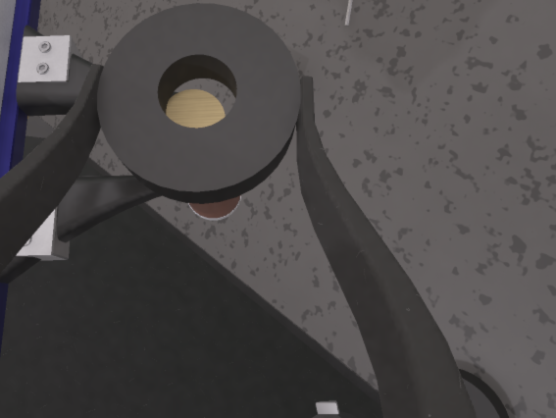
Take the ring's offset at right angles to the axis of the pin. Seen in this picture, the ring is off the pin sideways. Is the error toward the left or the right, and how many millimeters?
Toward the right, 3.4 mm
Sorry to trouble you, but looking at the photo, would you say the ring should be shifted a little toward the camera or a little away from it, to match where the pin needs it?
toward
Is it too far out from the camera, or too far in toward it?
Too far out from the camera, 1.7 mm.
